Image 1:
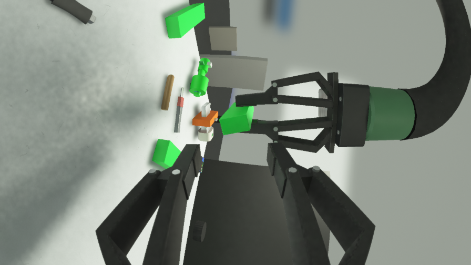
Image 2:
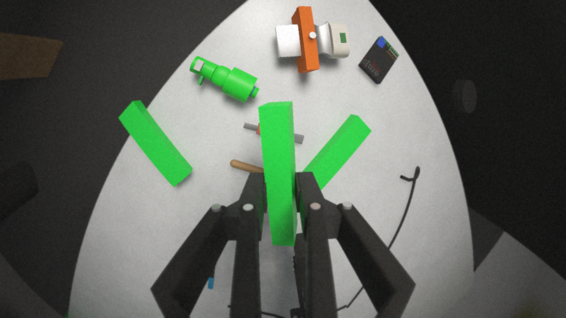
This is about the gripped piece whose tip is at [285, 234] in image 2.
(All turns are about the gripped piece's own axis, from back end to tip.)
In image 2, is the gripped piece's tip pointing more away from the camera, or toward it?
away
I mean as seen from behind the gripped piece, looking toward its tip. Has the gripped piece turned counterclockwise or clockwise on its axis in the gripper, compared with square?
clockwise
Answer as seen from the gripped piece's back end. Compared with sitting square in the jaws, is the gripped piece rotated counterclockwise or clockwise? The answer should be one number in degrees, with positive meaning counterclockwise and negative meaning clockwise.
-9
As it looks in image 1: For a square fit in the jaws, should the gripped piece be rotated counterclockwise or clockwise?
clockwise
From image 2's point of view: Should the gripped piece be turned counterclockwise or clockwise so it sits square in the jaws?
counterclockwise
